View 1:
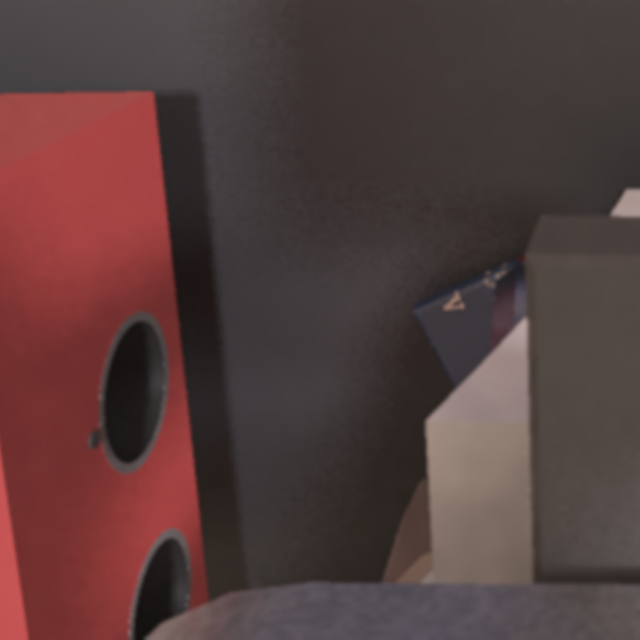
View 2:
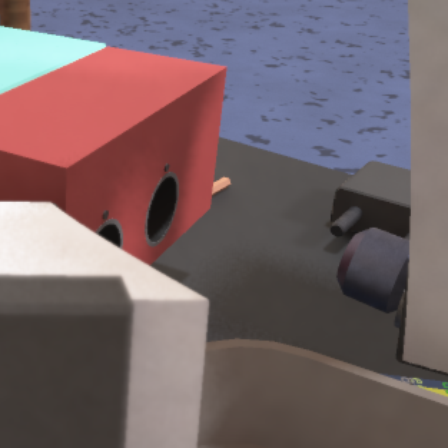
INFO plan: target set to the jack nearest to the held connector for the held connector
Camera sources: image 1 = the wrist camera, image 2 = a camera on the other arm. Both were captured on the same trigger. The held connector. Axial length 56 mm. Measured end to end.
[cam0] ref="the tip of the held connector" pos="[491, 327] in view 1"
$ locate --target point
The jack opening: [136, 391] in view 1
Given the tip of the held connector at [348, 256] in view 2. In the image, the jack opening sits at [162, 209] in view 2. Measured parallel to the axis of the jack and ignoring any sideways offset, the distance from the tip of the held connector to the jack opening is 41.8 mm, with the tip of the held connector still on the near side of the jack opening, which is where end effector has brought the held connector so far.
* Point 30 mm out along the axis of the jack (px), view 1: [393, 380]
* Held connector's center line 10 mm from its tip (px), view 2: [395, 275]
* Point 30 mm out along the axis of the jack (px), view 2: [287, 244]
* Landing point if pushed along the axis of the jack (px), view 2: [171, 207]
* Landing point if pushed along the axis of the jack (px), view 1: [137, 340]
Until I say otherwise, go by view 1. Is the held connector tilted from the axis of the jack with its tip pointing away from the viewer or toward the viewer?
Toward
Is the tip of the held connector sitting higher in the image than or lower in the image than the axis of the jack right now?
Higher
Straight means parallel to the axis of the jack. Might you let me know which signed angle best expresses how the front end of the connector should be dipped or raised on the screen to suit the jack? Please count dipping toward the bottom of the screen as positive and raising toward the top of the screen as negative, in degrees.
+4°
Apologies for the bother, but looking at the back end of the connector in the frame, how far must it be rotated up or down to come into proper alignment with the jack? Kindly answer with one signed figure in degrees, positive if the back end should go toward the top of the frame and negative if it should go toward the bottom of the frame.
+4°
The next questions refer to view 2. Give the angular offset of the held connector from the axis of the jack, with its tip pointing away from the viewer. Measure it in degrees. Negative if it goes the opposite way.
+4
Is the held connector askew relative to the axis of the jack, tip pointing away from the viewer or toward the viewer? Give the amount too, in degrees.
Away, 4°
